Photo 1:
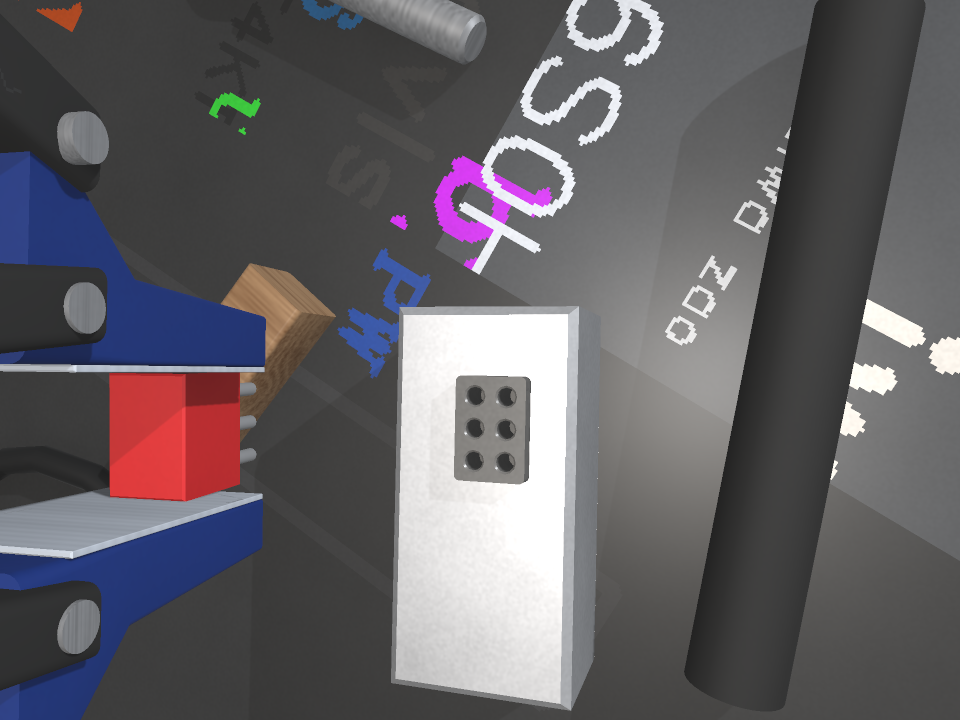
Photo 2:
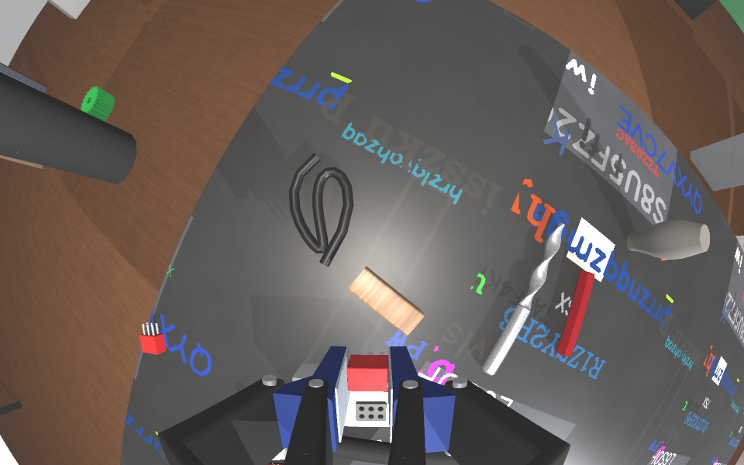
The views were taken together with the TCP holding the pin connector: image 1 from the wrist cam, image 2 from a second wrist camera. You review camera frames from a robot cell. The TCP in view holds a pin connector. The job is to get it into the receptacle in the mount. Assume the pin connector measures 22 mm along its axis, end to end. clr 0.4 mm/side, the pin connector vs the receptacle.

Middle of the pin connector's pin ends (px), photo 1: (235,421)
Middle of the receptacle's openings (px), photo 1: (489,429)
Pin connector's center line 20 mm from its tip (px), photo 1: (153,435)
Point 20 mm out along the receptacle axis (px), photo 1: (445,439)
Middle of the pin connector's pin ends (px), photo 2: (370,358)
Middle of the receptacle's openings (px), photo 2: (371,412)
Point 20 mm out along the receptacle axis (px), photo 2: (369,433)
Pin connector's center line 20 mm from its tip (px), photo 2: (367,378)
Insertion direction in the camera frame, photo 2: [0.03, 0.05, 1.00]
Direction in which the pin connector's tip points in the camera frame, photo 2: [0.06, -0.02, 1.00]
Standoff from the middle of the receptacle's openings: 11.7 mm
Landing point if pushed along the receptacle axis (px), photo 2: (371,350)
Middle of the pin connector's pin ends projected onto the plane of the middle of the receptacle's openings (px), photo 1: (277,417)
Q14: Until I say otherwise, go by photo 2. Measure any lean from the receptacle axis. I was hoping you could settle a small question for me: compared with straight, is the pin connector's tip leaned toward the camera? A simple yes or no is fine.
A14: Yes
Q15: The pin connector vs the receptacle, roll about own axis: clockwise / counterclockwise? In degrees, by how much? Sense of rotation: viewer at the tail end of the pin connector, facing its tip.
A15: Counterclockwise, 0.5°
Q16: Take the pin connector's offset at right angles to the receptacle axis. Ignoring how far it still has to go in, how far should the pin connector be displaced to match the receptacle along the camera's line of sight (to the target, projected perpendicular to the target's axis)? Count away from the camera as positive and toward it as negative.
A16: +37.6 mm
